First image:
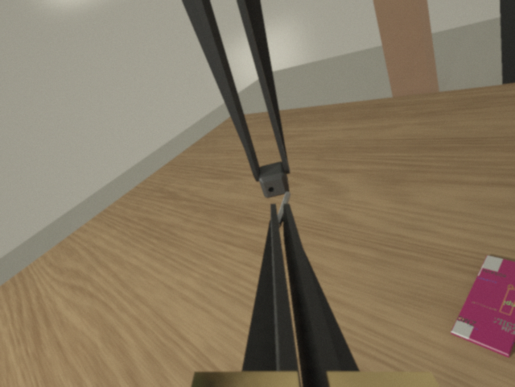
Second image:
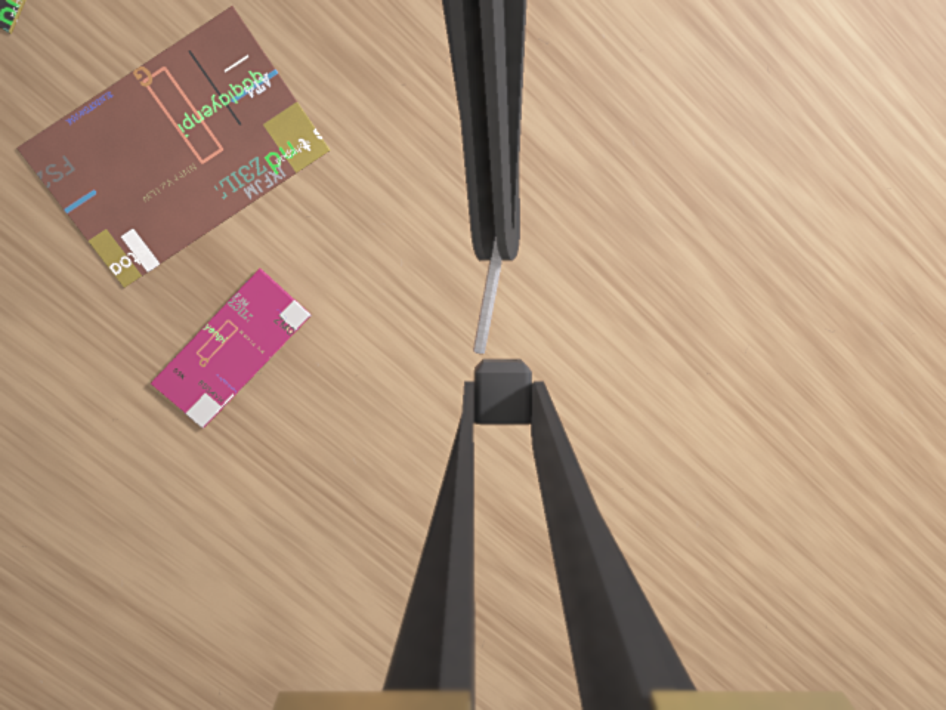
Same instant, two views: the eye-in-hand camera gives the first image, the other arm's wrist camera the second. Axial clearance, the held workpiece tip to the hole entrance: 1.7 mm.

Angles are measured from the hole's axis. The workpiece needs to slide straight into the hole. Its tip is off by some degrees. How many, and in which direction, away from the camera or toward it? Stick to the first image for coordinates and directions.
8 degrees, away from the camera.
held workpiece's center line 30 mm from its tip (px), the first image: [279, 220]
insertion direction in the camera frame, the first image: [0.01, -0.54, 0.84]
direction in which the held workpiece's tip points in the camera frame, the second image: [-0.17, 0.95, 0.26]
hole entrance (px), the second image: [510, 360]
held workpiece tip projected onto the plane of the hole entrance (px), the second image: [478, 358]
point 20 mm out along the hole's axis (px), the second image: [510, 285]
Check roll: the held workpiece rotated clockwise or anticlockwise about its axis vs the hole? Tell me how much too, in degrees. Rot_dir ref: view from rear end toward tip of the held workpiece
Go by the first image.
Hard to tell from this view: probably between 34° clockwise and 12° anticlockwise. A closer look or another angle would help.
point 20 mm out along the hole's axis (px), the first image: [272, 210]
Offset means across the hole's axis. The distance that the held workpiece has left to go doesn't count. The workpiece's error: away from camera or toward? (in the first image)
Away from the camera.
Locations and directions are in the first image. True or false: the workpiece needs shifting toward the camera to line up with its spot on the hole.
True
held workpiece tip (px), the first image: [287, 193]
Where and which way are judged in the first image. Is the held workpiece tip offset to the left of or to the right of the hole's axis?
right
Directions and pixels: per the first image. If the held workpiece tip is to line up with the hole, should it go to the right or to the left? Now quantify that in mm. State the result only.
left, 9.2 mm
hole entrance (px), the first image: [271, 189]
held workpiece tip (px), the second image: [478, 352]
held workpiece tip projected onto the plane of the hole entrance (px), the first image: [287, 192]
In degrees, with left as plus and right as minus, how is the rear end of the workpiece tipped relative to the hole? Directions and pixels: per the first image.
+12°
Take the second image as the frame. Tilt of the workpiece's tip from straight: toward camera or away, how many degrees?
Away, 9°
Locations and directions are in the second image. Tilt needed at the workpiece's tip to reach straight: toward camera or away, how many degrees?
Toward, 9°
